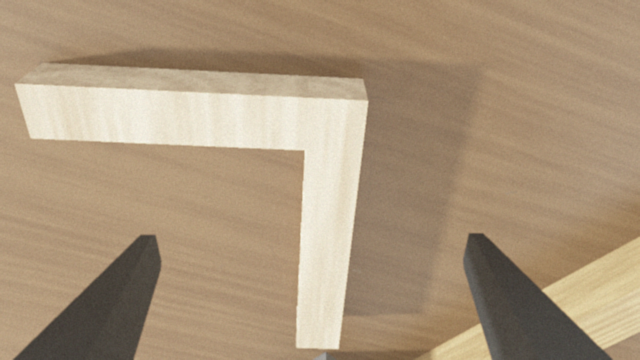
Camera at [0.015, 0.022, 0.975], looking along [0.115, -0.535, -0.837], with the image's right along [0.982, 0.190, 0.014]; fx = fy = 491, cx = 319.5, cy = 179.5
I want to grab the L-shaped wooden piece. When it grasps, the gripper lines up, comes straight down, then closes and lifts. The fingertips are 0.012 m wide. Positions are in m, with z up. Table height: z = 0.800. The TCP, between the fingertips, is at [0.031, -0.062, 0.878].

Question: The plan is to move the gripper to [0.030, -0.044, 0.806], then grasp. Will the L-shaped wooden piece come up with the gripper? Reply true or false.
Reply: false

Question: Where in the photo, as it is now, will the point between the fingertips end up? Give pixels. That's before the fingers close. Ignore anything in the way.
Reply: [319, 79]

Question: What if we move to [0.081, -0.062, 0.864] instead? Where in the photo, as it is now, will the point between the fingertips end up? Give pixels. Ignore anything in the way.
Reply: [477, 239]

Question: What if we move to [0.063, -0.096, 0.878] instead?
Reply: [394, 346]

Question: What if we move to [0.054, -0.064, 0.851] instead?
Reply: [382, 207]

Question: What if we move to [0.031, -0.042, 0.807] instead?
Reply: [322, 77]

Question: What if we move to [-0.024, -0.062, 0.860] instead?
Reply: [118, 179]

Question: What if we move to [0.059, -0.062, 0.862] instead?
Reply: [406, 223]

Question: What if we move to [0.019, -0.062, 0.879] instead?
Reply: [265, 244]

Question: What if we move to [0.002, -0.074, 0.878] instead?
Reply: [196, 268]
